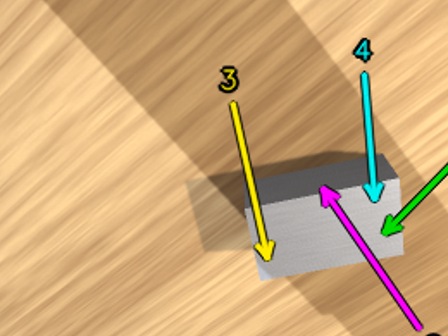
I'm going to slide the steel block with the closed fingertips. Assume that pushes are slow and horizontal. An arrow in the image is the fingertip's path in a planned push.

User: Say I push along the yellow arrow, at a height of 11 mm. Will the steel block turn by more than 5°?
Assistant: Yes.
